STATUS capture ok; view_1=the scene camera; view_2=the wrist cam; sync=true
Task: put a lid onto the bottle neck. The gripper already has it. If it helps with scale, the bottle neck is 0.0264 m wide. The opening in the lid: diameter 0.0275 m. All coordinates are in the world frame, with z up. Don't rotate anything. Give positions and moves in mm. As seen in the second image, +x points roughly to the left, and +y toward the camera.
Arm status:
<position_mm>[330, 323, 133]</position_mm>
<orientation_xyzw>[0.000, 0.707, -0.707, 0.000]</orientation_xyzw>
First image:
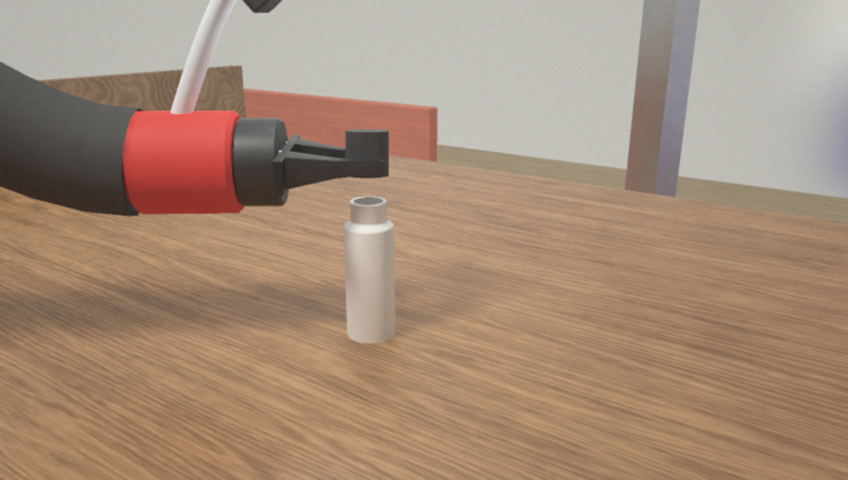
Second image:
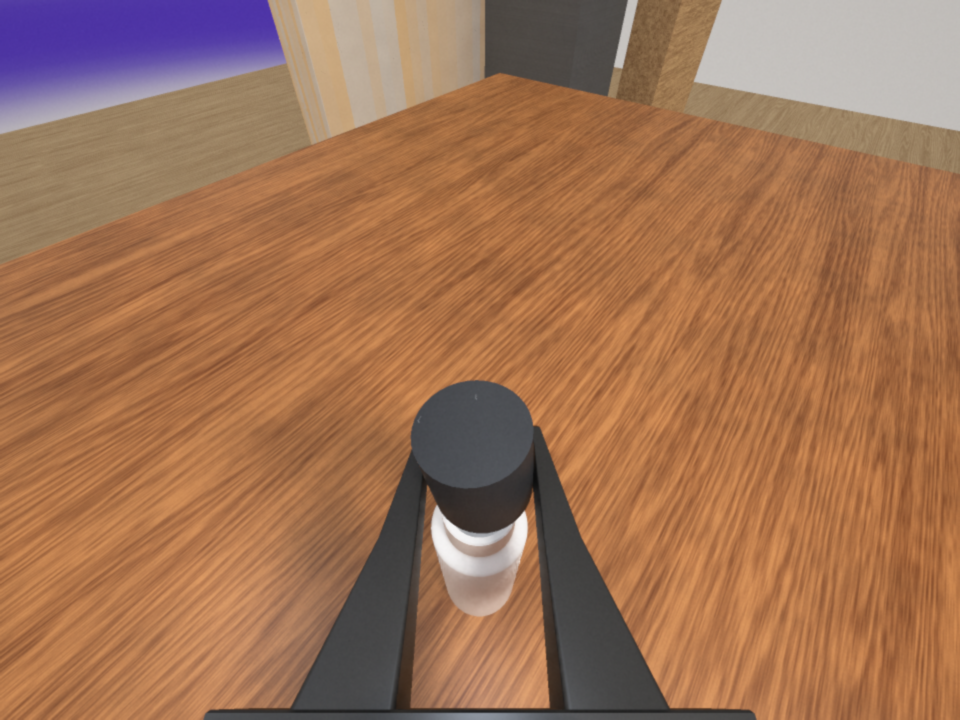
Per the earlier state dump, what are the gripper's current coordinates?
[330, 323, 133]
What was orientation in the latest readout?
[0.000, 0.707, -0.707, 0.000]
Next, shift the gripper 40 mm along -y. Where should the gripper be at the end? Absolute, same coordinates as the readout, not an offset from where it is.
[330, 283, 133]
